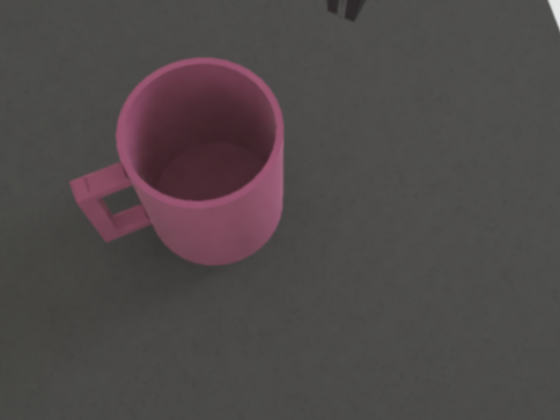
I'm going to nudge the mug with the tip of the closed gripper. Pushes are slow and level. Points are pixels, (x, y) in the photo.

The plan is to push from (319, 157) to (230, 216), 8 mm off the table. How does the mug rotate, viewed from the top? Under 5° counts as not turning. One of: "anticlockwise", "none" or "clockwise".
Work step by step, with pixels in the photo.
In the photo, it goes mostly left.
The center of mass is at (200, 177). Projected to the push's height, it's at (206, 199).
The push's line passes below the center of mass.
Pushing left, below the center of mass, turns it clockwise.
Answer: clockwise
